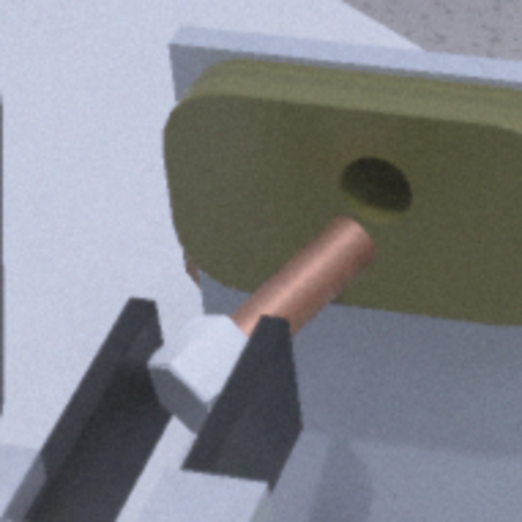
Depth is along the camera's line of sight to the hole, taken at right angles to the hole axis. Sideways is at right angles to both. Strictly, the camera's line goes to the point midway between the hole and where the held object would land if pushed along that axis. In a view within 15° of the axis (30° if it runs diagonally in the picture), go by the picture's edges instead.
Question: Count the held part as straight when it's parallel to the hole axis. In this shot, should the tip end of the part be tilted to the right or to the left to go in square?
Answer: It should be tilted to the left.

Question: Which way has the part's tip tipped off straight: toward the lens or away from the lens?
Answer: Toward the lens, by 25°.

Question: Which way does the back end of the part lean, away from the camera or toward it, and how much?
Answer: Away from the camera, 25 degrees.

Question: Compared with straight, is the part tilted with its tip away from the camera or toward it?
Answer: It's tilted with its tip toward the camera.

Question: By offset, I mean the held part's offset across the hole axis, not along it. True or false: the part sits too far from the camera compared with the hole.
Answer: True

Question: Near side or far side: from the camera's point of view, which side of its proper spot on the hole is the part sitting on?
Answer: Far side

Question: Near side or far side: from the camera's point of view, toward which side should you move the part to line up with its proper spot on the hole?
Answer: Near side
